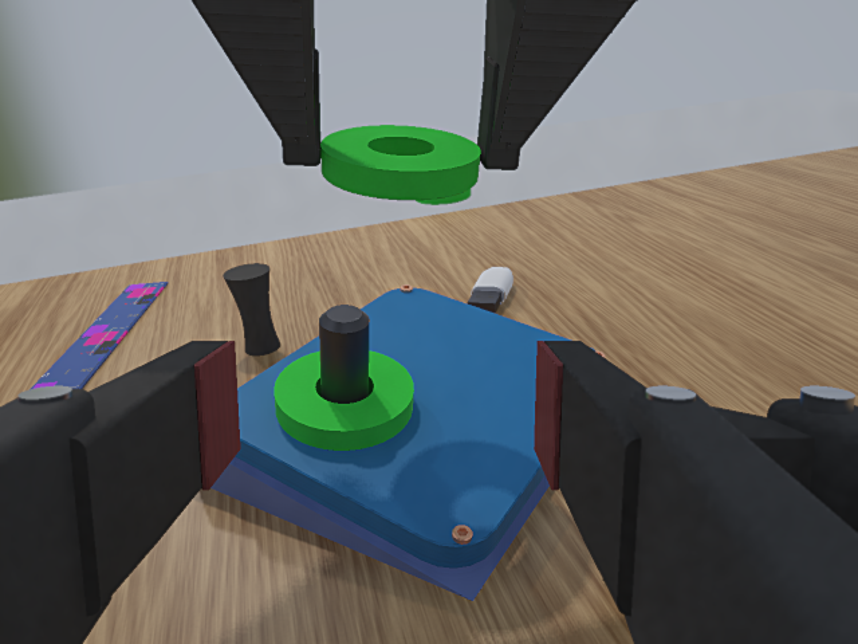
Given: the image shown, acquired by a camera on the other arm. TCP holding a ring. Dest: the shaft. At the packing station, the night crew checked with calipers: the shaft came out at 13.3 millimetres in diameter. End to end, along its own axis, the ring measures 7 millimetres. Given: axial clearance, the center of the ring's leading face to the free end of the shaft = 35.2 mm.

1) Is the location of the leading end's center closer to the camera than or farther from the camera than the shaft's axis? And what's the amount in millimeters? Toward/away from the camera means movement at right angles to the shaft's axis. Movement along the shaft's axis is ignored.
Farther, 9 mm
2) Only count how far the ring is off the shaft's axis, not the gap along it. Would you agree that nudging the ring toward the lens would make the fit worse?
No
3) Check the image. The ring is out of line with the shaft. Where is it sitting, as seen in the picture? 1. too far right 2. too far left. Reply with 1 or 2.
1
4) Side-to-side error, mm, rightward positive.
14 mm
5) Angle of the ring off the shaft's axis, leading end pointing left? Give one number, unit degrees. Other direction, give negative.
0
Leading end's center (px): (400, 173)
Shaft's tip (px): (344, 313)
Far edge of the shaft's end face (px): (345, 304)
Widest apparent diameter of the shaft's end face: 36 px
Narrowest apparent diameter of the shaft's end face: 18 px
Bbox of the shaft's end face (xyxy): [326, 304, 362, 322]
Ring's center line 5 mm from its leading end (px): (401, 153)
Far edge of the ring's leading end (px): (398, 150)
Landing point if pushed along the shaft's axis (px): (395, 297)
